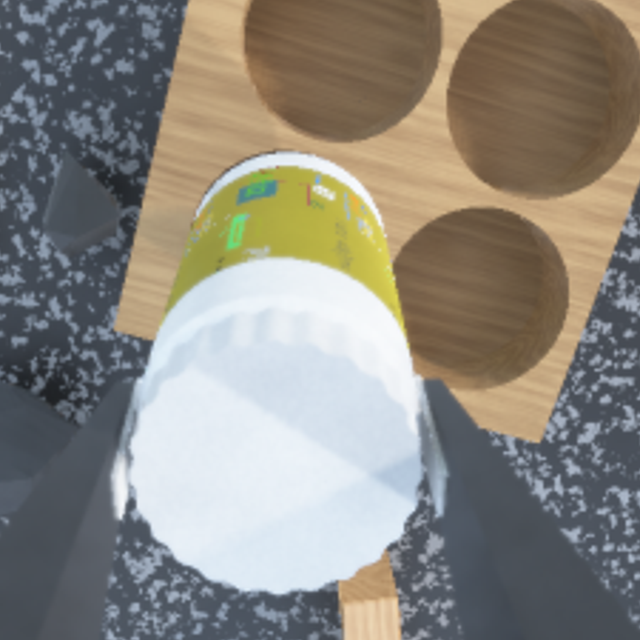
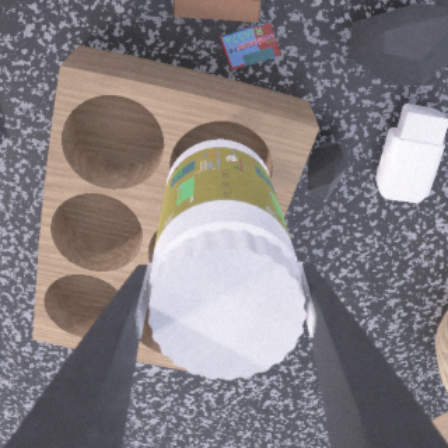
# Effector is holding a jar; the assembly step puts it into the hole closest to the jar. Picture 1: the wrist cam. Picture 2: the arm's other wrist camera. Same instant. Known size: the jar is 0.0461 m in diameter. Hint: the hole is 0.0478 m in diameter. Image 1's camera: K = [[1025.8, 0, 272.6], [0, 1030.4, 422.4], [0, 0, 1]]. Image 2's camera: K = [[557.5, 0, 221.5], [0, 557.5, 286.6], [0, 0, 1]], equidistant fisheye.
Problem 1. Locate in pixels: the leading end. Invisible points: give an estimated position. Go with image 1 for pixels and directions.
(287, 248)
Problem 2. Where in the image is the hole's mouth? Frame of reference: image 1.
(283, 248)
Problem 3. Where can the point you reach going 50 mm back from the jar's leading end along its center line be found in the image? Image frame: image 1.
(283, 331)
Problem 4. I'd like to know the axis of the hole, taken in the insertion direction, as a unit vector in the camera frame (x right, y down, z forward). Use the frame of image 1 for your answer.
[0.00, -0.33, 0.94]
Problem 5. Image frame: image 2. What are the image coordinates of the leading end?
(218, 188)
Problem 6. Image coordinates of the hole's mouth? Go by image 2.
(220, 168)
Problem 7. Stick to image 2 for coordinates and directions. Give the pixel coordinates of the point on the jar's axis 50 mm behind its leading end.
(222, 236)
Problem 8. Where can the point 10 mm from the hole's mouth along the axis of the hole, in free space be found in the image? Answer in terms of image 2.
(220, 178)
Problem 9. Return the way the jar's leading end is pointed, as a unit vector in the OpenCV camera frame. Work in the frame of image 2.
[-0.03, -0.50, 0.86]
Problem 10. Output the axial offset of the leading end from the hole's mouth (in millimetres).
14.5 mm
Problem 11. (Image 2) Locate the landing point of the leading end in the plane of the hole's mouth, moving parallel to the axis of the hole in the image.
(219, 173)
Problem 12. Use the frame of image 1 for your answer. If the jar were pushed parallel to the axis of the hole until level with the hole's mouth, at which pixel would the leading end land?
(287, 238)
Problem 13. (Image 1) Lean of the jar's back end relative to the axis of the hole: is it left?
Yes
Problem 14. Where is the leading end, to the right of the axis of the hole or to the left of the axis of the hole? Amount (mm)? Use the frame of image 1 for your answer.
Right, 0.9 mm
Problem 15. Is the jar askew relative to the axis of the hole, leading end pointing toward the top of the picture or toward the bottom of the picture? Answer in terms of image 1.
Up
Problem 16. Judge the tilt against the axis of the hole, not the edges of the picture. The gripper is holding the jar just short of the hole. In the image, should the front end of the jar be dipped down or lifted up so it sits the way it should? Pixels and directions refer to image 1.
down
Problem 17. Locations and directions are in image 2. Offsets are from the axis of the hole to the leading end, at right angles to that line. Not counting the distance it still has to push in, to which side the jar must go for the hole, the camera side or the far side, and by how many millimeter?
To the camera side, 2.5 mm.
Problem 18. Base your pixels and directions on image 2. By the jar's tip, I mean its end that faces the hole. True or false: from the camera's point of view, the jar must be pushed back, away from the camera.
False
